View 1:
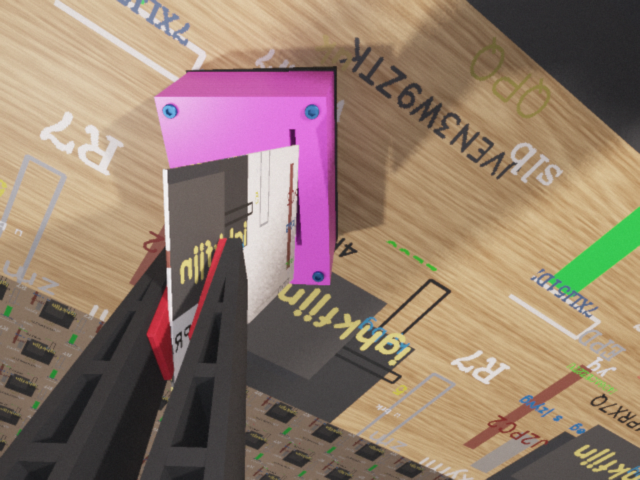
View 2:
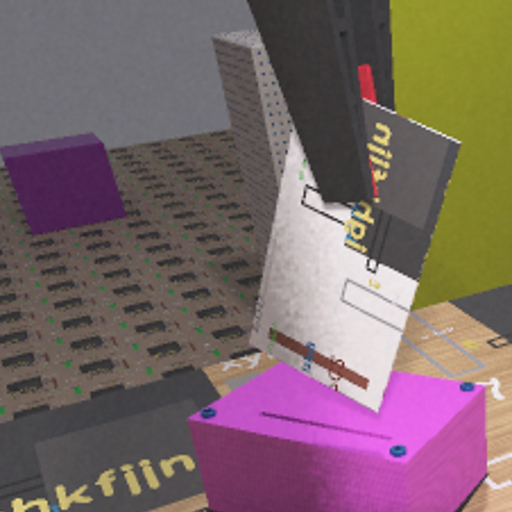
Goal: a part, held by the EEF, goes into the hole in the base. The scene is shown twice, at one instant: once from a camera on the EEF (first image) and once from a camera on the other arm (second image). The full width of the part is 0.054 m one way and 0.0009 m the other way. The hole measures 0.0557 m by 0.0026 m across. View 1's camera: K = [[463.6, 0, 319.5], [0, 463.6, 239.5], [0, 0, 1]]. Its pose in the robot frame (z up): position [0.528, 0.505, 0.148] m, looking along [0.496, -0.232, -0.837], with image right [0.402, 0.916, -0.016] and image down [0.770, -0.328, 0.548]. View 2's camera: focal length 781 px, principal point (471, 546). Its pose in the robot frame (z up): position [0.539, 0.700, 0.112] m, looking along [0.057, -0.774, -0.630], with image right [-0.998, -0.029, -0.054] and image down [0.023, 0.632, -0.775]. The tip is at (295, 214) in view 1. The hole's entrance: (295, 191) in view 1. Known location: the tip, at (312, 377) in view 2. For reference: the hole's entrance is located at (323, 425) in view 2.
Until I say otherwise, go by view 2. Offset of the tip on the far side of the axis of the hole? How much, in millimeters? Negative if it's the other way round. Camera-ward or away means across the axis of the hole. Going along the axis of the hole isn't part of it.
-1.9
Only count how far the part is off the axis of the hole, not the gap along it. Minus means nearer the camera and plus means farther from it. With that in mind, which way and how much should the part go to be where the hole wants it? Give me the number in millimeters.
+1.9 mm
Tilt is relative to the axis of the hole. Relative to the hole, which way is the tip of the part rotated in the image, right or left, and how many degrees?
Left, 21 degrees
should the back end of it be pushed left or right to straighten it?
left
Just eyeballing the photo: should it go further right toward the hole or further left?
It should go further right.
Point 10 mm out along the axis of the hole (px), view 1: (292, 202)
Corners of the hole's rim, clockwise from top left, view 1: (288, 128), (295, 129), (302, 245), (296, 245)
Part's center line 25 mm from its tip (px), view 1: (271, 228)
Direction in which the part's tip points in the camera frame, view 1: [0.28, -0.25, 0.93]
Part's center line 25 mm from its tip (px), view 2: (329, 308)
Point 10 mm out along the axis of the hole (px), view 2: (320, 399)
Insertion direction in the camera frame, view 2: [0.02, 0.82, 0.57]
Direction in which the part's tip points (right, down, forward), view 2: [-0.33, 0.80, 0.51]
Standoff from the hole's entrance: 19.1 mm
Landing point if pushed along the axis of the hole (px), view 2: (319, 428)
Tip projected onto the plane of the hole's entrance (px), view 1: (301, 192)
